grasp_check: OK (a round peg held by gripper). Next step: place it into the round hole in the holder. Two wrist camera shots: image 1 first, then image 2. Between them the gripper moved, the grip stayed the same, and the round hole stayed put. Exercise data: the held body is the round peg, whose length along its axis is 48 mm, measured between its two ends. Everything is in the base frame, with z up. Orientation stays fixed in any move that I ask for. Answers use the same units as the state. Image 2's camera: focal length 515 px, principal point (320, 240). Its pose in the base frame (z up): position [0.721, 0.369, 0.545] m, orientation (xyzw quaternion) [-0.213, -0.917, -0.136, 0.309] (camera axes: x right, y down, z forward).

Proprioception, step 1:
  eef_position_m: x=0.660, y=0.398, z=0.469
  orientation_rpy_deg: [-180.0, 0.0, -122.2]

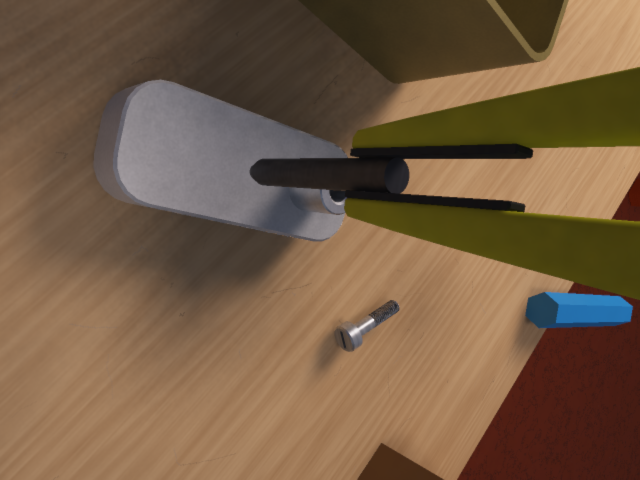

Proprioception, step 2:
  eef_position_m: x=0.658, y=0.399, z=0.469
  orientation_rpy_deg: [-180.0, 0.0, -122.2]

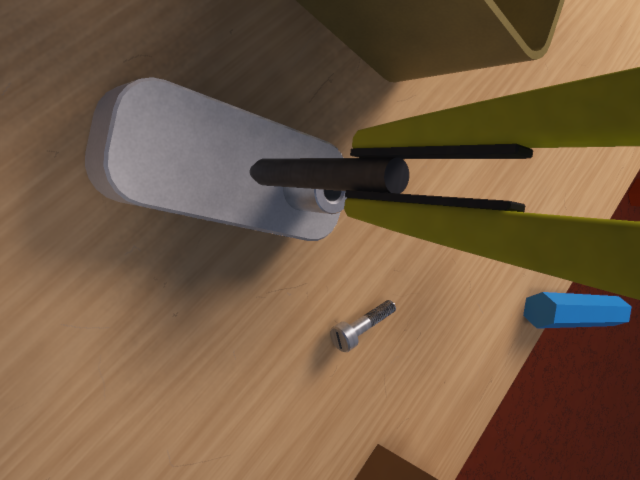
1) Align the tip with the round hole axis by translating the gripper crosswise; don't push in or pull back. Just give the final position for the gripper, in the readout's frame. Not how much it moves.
x=0.633, y=0.416, z=0.469
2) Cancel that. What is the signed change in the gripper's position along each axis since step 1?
x=-0.002, y=0.001, z=0.000
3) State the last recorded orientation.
[-180.0, 0.0, -122.2]
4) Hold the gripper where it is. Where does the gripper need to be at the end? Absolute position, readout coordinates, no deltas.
x=0.658, y=0.399, z=0.469
